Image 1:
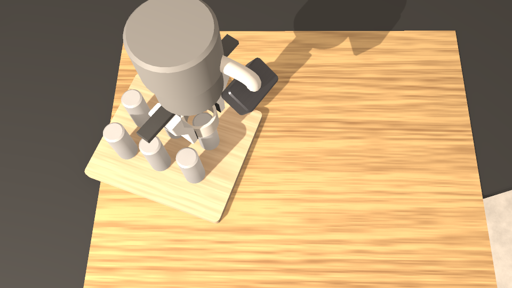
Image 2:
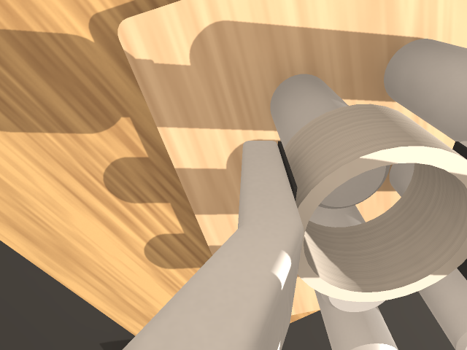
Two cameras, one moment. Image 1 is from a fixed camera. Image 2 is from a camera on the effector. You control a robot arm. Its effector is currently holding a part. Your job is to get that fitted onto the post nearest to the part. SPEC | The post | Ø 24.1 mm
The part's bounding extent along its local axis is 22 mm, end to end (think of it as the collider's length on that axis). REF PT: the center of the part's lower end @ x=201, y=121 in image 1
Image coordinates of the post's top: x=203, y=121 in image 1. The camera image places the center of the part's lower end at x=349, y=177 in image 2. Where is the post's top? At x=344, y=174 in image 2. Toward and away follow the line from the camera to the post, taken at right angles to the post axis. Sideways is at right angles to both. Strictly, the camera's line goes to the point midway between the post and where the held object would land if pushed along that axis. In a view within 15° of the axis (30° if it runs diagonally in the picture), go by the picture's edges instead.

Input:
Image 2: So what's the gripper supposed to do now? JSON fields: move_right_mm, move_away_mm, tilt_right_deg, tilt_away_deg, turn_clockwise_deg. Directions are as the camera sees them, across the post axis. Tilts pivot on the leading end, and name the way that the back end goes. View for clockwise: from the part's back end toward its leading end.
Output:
{"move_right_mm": -0.4, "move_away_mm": -1.3, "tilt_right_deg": 0, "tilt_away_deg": 0, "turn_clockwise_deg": 0}

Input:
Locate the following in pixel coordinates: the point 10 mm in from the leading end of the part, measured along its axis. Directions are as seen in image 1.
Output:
x=200, y=117

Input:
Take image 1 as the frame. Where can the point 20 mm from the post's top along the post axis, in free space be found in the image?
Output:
x=200, y=113

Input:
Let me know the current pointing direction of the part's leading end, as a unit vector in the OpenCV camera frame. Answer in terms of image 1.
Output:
[0.04, 0.39, 0.92]

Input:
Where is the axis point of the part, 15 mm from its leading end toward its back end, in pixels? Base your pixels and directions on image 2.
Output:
x=372, y=214

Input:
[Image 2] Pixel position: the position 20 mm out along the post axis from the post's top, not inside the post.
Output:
x=377, y=224

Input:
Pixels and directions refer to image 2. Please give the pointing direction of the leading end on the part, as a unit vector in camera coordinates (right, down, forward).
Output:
[-0.02, -0.50, 0.86]

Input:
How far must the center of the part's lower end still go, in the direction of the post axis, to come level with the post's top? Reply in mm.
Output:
0.3 mm

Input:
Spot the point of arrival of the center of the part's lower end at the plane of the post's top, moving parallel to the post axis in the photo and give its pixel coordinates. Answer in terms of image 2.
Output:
x=348, y=177

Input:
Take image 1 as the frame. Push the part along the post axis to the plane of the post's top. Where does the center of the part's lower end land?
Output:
x=201, y=121

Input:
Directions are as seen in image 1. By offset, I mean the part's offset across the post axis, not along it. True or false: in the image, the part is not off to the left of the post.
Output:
False
